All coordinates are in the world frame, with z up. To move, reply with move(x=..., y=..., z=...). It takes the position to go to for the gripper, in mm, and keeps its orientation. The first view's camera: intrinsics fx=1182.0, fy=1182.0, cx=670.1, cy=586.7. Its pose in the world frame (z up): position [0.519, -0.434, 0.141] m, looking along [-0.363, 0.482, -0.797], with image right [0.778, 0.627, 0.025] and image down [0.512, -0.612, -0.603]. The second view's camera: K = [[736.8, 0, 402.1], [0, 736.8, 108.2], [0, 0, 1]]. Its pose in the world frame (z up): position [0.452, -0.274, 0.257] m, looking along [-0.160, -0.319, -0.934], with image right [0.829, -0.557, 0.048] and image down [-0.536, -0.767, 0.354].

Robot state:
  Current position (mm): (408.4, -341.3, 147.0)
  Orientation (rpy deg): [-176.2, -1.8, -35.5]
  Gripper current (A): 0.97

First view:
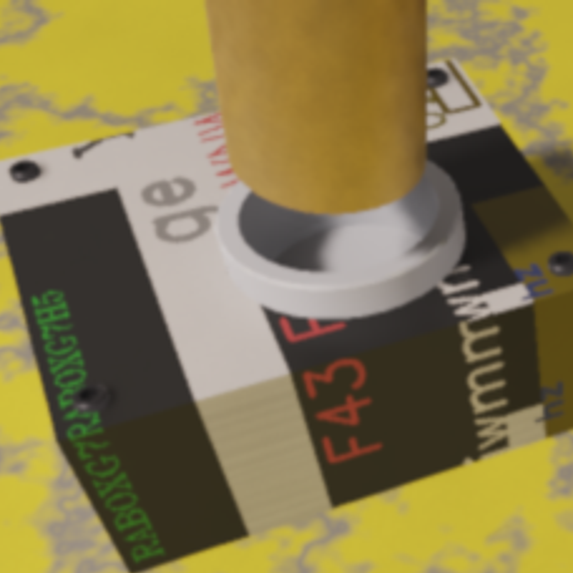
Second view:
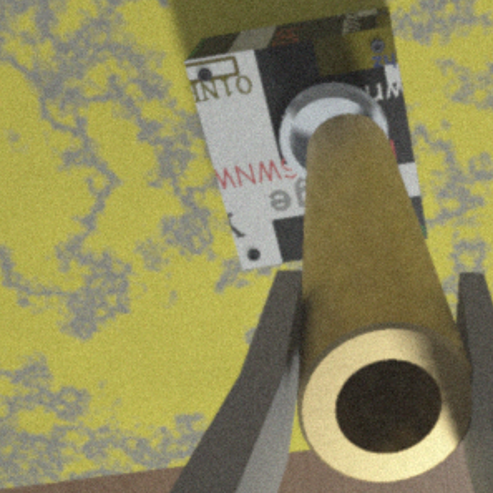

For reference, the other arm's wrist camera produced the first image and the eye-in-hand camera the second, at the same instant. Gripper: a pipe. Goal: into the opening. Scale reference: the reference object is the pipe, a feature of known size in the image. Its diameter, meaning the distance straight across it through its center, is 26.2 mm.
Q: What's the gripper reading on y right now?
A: -341.3 mm
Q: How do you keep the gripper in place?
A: move(x=408.4, y=-341.3, z=147.0)
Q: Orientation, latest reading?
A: [-176.2, -1.8, -35.5]
